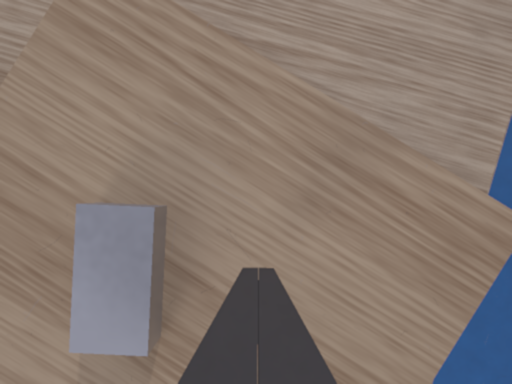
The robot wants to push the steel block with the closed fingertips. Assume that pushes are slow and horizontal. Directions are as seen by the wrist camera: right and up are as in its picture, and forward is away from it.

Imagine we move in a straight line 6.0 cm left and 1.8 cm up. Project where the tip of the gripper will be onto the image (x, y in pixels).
[125, 233]

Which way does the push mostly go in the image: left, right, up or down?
left

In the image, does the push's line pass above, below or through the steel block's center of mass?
Above it

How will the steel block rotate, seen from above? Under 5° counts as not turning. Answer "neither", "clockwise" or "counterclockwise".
counterclockwise
